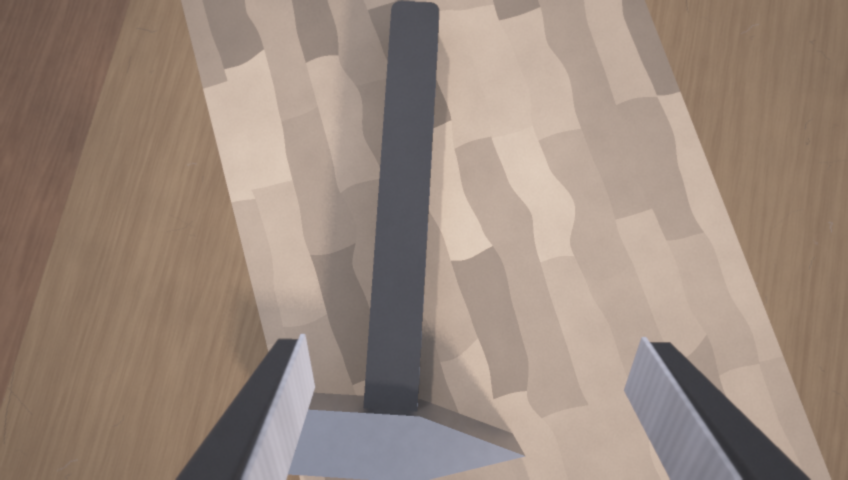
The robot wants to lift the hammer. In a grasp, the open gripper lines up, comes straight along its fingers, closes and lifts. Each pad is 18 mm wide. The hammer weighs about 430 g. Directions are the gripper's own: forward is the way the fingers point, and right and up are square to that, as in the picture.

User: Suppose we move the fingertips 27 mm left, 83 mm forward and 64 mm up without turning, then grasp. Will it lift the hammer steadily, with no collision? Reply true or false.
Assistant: false

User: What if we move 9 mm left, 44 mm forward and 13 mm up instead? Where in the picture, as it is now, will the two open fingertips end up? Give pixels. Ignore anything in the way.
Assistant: [311, 229] and [552, 230]

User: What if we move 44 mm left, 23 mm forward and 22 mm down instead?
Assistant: [201, 357] and [443, 359]
